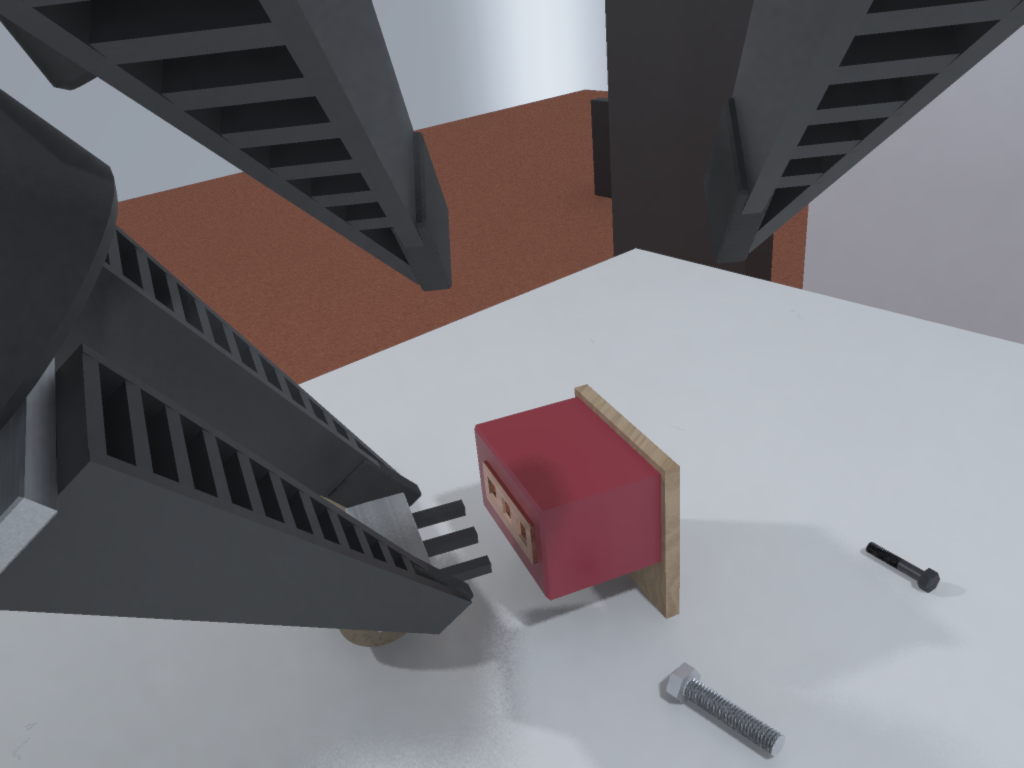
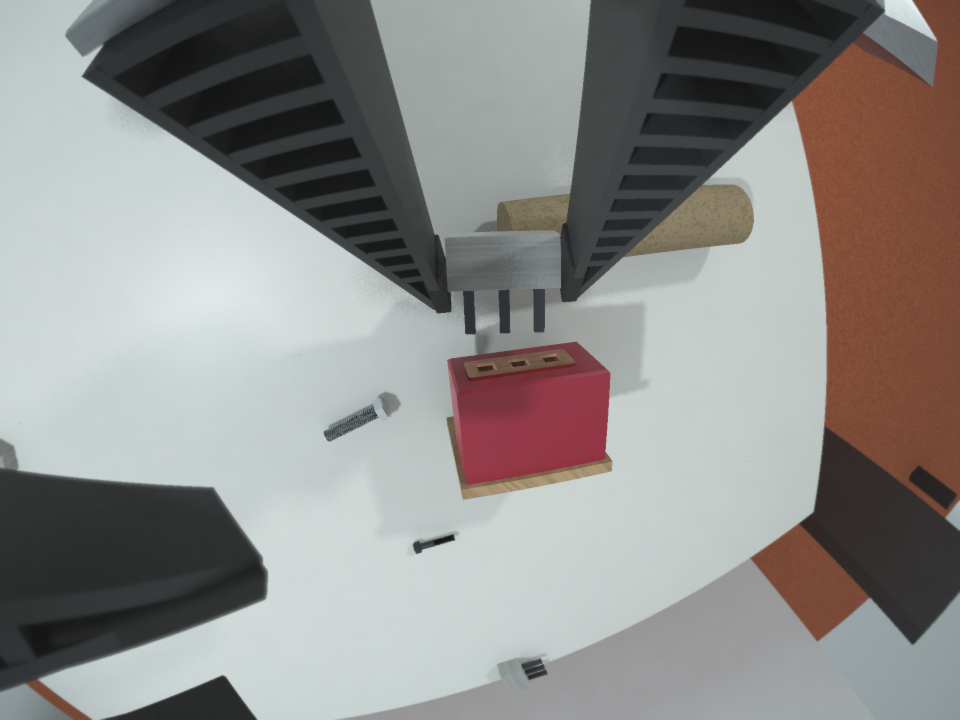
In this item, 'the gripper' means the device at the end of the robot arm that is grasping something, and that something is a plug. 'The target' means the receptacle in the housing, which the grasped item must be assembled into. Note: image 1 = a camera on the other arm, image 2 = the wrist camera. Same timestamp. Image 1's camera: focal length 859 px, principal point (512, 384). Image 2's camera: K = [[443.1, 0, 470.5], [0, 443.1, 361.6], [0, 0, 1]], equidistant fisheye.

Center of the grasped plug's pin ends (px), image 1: (476, 534)
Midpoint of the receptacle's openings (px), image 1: (506, 510)
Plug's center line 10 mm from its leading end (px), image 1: (443, 544)
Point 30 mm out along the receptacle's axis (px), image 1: (410, 540)
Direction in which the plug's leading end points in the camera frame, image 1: [0.94, -0.23, 0.26]
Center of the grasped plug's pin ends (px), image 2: (504, 331)
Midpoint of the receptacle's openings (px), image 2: (519, 362)
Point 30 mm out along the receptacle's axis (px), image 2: (514, 279)
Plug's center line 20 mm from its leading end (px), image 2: (503, 275)
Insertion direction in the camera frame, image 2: [0.09, 0.92, 0.38]
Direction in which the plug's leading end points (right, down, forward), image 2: [0.05, 0.93, 0.38]
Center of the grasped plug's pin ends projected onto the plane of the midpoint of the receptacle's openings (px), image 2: (506, 361)
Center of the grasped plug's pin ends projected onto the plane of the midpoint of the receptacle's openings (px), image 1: (512, 523)
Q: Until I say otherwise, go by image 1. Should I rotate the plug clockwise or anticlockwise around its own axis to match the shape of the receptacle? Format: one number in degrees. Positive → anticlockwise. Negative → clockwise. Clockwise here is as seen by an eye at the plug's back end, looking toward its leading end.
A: 10.2
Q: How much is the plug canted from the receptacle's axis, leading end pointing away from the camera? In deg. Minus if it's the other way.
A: -1.8
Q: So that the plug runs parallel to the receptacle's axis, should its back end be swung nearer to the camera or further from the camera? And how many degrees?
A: 1.8° nearer
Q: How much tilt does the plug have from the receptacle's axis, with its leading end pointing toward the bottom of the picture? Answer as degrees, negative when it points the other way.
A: 1.3
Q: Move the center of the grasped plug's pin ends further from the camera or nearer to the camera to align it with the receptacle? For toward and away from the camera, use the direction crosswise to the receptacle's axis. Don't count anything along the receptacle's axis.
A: Further
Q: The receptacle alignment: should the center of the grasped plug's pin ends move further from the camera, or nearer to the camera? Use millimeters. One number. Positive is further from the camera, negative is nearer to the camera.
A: 2
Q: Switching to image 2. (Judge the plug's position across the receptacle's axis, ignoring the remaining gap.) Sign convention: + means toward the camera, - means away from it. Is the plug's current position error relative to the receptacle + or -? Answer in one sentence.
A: The error is -.
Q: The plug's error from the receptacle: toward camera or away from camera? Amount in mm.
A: Away from camera, 1 mm.
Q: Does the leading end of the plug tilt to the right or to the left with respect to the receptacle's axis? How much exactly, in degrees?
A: 2.2° left
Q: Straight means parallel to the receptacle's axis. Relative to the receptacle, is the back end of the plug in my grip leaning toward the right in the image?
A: Yes
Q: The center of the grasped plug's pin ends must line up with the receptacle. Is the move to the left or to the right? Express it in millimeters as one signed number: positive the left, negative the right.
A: -4
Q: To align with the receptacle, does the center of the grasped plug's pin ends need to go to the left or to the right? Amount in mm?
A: 4 mm right
